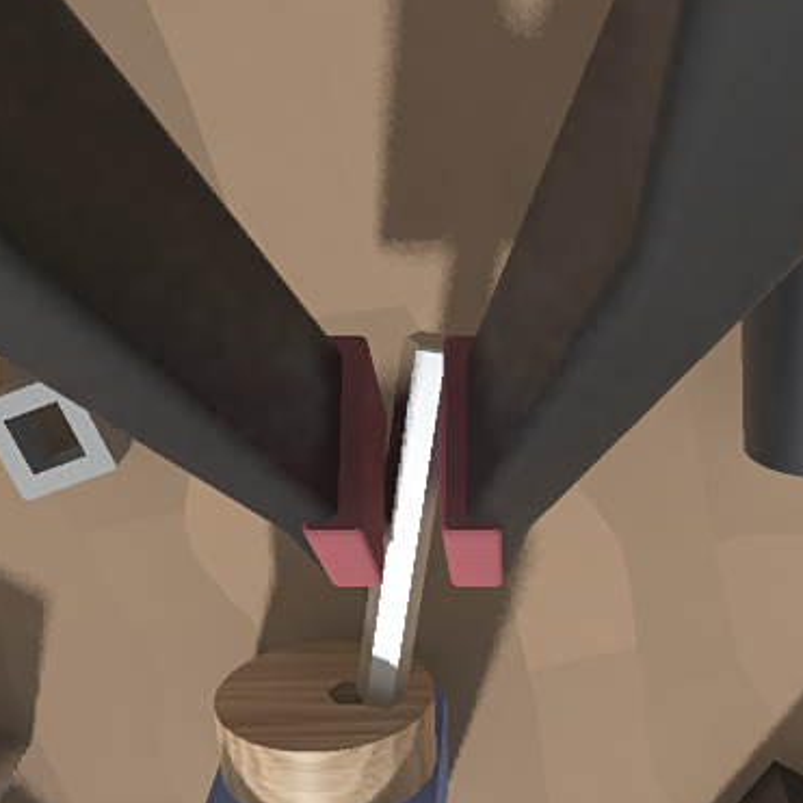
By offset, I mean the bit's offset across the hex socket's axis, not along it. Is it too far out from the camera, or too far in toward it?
Too far in toward the camera, 2.9 mm.
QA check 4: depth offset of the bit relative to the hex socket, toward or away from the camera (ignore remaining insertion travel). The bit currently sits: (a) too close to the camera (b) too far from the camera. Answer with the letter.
a
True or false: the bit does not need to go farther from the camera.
False
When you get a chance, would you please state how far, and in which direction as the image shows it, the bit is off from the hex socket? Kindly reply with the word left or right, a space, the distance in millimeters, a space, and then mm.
right 3.7 mm
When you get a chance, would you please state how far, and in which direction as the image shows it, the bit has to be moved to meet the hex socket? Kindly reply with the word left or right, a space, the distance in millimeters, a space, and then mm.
left 3.7 mm
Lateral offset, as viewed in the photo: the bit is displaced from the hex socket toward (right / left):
Right
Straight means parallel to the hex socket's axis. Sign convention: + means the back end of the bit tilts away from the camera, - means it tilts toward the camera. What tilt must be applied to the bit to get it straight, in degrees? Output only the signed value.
+6
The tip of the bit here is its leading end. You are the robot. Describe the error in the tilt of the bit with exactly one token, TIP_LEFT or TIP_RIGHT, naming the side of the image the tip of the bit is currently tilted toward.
TIP_LEFT
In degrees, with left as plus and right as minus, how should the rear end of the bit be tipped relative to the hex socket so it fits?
+9°
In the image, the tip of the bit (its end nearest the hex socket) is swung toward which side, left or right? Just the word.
left
